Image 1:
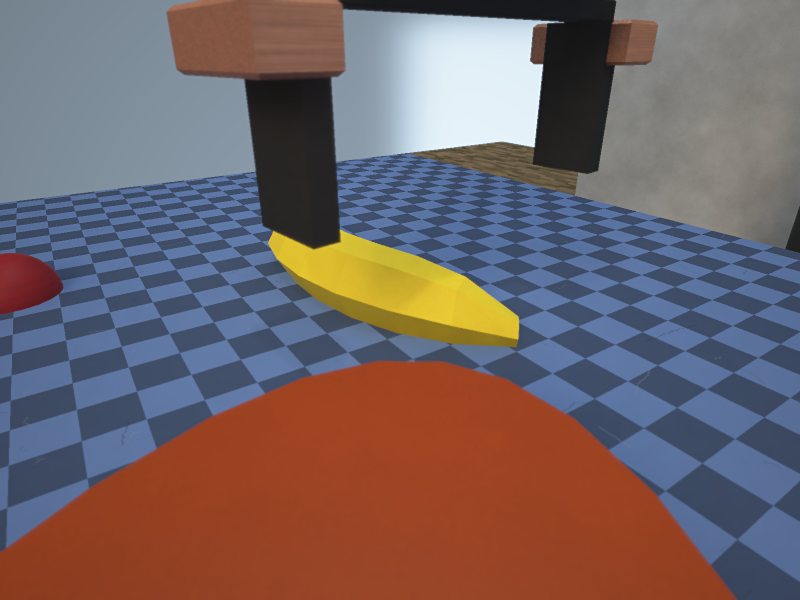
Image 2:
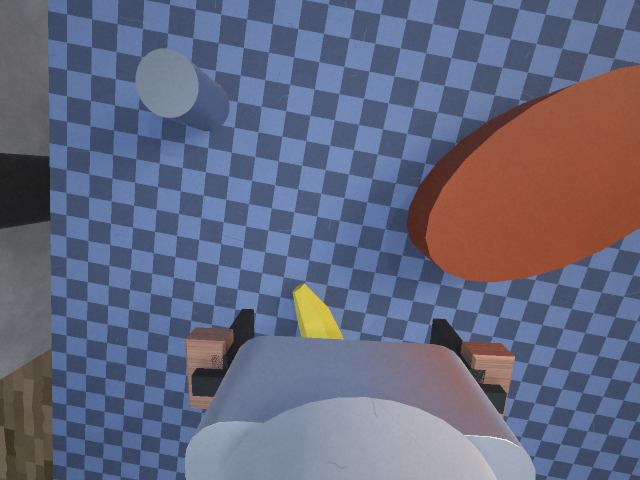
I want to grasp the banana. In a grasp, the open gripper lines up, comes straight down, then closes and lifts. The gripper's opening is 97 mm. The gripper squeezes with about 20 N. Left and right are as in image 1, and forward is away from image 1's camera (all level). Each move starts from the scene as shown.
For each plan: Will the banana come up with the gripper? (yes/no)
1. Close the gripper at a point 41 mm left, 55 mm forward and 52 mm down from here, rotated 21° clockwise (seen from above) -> yes
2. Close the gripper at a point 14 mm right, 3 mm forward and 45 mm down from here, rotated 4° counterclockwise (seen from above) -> no
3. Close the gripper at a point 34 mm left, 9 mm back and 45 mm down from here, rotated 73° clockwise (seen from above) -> no
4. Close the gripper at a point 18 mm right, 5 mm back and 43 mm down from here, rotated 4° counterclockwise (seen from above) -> no
